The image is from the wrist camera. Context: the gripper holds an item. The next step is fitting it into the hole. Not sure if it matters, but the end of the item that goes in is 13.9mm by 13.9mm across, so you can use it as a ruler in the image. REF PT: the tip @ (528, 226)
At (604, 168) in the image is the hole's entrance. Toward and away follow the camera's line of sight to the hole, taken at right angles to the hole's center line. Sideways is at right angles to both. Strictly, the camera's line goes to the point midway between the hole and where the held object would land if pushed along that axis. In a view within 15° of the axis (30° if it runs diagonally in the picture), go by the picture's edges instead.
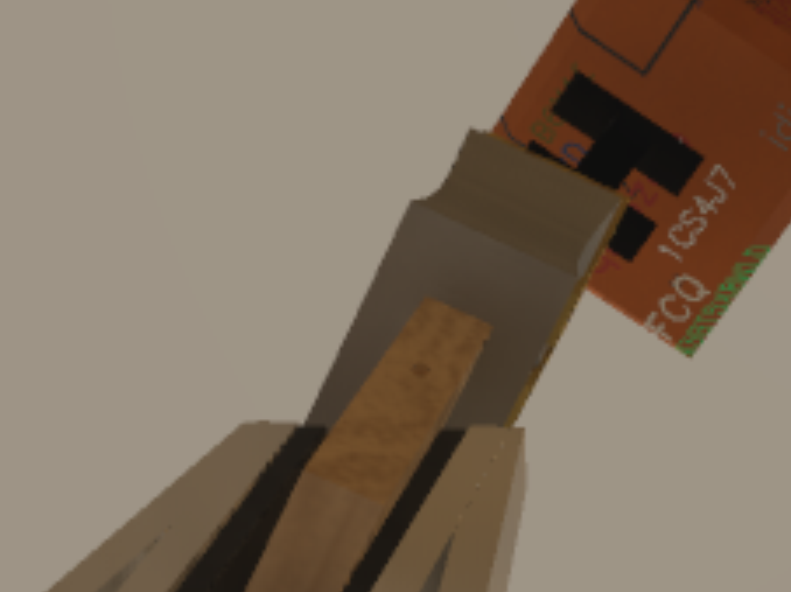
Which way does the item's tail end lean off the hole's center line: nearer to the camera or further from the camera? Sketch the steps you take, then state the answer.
If it were straight, the item would be seen about 37° from end-on
It's seen about 28° from end-on
Its tail end leans 37 - 28 = 9° nearer to the camera, so its tip points further from the camera
=> nearer
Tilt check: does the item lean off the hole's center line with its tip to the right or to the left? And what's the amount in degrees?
left, 4°
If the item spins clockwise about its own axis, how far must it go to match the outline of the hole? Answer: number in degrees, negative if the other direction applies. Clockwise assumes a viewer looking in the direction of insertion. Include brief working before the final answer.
Across its tip, its midline runs from (459, 194) to (596, 258)
Matched to the hole, that would run from (463, 186) to (592, 265)
So it's rolled about 7° anticlockwise
=> 7
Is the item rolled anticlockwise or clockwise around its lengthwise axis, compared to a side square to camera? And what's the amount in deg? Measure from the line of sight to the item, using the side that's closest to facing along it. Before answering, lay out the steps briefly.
Across its tip, its midline runs from (459, 194) to (596, 258)
Square to the camera, that would run from (462, 188) to (593, 264)
So it's rolled about 6° anticlockwise
=> anticlockwise, 6°
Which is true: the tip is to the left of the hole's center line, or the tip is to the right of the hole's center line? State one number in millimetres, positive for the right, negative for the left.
-2.0
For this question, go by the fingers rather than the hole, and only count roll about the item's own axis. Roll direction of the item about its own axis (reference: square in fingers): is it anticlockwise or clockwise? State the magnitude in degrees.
clockwise, 26°
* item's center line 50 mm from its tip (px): (323, 546)
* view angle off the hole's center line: 34°
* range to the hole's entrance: 19.2 cm
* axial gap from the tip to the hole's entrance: 11.9 mm
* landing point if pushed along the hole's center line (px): (579, 165)
